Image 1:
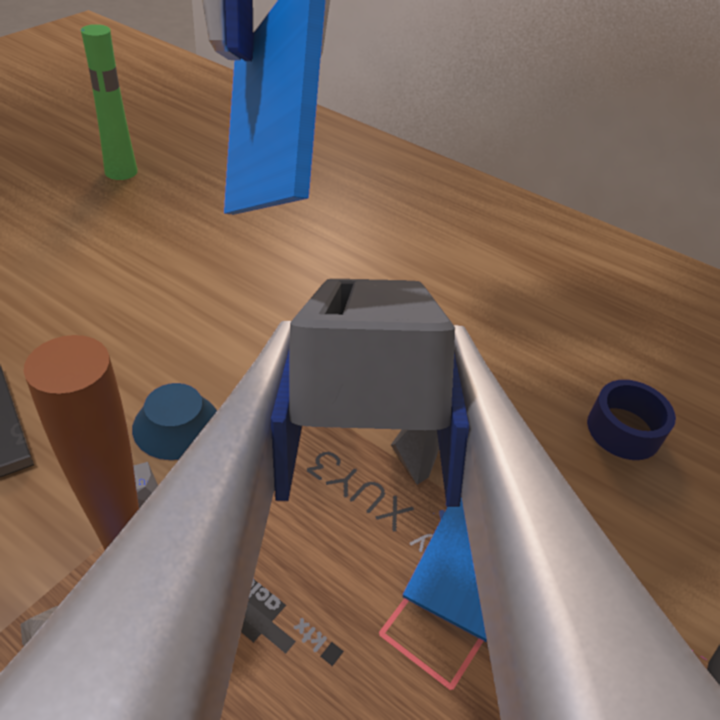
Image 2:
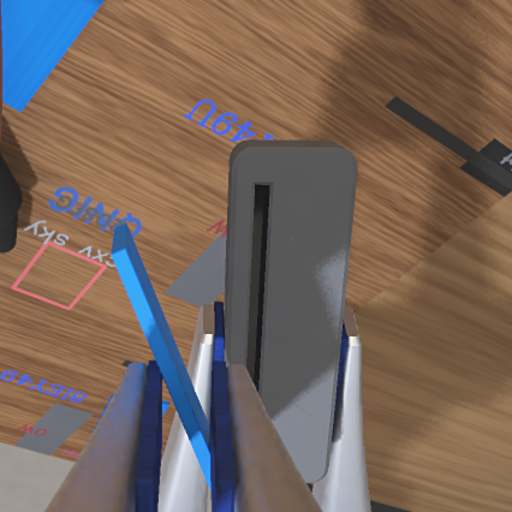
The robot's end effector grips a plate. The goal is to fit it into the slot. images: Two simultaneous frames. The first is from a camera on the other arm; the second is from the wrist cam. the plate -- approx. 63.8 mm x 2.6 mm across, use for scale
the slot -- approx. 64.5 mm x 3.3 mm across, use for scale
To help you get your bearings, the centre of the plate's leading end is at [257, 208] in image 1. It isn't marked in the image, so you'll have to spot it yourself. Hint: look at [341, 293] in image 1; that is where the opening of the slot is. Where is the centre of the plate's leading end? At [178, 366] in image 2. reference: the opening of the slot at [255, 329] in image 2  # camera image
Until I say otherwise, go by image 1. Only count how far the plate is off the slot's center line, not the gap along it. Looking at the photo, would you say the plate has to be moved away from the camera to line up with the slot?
Yes

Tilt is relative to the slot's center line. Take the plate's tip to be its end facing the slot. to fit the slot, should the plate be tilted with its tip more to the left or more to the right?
right

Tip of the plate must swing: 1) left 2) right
2

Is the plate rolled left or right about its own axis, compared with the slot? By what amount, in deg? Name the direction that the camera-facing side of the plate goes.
right, 22°

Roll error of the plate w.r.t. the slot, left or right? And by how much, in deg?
right, 22°

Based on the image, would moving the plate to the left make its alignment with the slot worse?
Yes

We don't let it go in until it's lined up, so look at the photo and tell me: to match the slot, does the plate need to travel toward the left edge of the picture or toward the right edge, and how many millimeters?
Toward the right edge, 18 mm

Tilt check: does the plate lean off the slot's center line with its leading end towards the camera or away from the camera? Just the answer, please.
towards

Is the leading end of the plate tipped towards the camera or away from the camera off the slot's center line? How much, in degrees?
towards, 4°

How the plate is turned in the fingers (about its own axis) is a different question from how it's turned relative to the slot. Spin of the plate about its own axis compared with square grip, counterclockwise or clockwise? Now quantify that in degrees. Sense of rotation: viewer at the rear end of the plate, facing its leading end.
counterclockwise, 22°
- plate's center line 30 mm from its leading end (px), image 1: [269, 55]
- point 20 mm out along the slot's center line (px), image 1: [343, 198]
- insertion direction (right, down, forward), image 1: [-0.02, 0.98, 0.20]
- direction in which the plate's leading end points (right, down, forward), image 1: [-0.10, 0.99, 0.13]
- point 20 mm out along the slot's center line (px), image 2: [261, 357]
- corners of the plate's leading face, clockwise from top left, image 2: [115, 228], [127, 223], [235, 489], [224, 493]
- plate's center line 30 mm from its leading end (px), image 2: [188, 411]
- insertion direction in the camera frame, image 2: [0.02, -0.41, 0.91]
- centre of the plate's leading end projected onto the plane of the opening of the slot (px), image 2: [180, 341]
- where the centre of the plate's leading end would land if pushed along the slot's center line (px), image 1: [258, 293]

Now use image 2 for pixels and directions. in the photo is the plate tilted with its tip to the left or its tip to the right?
left

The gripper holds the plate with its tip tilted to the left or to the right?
The tip is tilted to the left.
